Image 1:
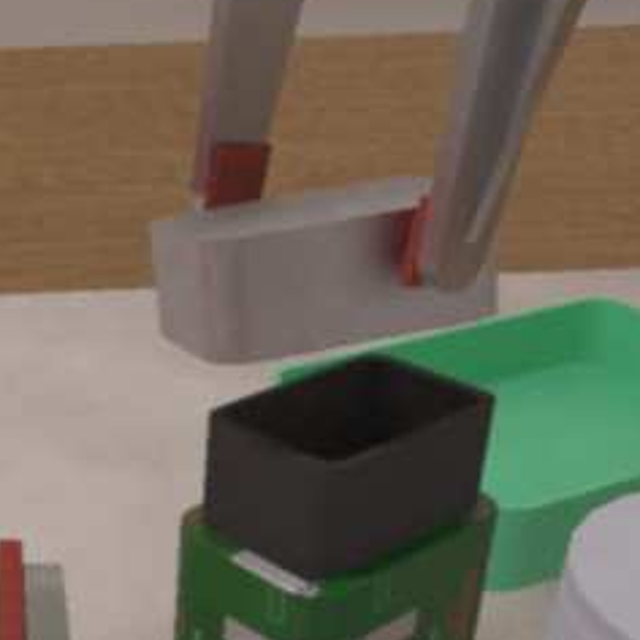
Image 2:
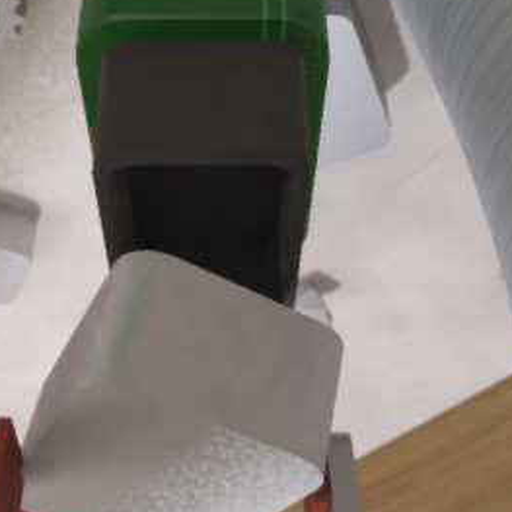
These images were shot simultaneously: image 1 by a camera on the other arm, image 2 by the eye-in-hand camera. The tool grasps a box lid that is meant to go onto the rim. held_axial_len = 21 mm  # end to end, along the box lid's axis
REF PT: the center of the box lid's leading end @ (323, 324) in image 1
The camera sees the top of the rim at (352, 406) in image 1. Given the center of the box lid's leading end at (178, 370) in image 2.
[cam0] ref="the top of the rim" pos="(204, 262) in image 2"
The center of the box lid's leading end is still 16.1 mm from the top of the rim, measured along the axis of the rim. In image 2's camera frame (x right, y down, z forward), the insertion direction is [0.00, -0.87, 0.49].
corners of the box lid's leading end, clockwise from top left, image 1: (151, 332), (412, 284), (513, 314), (217, 370)
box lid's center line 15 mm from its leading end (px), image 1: (318, 238)
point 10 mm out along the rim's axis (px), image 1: (359, 354)
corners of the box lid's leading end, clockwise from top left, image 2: (130, 235), (362, 338), (211, 461), (36, 395)
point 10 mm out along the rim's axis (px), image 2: (203, 315)
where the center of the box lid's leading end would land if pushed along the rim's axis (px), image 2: (180, 285)
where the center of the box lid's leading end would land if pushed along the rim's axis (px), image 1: (313, 407)
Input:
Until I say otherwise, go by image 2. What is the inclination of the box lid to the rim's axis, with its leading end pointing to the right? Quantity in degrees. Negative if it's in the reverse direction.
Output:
+11
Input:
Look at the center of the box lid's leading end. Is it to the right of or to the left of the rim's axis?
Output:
left
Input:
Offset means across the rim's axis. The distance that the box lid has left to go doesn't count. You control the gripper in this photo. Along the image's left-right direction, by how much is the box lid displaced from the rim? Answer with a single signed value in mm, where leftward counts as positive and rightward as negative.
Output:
+3.6 mm
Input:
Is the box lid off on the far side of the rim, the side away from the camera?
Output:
Yes
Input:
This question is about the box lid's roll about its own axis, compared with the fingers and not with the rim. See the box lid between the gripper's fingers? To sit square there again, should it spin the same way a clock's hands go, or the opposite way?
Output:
It should spin the opposite way to a clock's hands, by 24°.
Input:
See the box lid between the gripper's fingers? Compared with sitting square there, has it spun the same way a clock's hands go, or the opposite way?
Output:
It has spun the same way as a clock's hands, by 24°.
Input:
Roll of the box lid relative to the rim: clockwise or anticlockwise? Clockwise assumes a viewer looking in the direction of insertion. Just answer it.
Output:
clockwise
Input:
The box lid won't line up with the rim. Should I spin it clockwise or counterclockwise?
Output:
Spin it 24° counterclockwise.
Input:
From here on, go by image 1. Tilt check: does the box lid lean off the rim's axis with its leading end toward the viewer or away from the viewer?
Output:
toward
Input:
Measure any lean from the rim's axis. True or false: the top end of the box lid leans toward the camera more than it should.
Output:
False
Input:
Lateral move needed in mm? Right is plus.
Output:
6.8 mm
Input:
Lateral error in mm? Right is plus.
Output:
-6.8 mm
